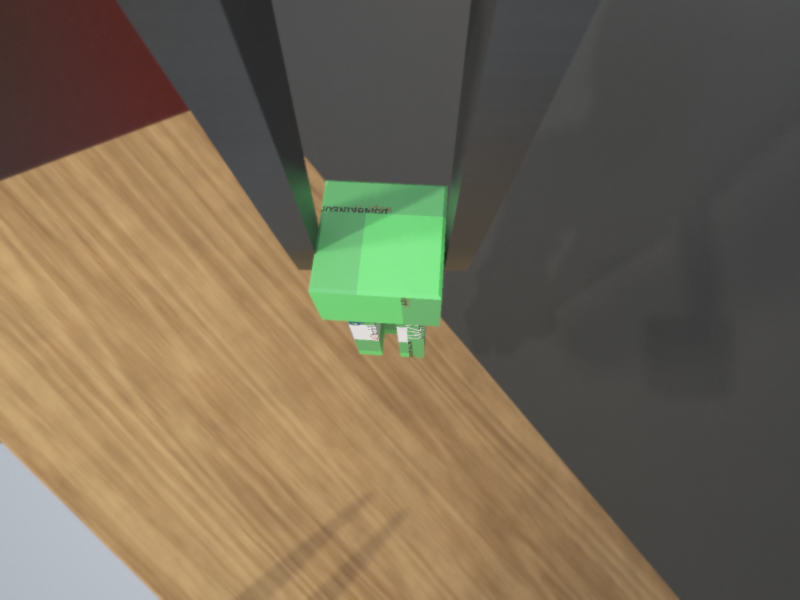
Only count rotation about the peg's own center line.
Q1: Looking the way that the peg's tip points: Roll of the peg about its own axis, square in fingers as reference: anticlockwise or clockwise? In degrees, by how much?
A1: 4° clockwise

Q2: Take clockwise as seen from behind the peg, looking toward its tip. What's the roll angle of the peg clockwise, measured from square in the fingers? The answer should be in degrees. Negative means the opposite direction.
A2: +4

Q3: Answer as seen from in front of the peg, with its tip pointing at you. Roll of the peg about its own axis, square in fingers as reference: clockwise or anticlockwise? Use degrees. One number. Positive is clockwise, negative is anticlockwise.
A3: -4
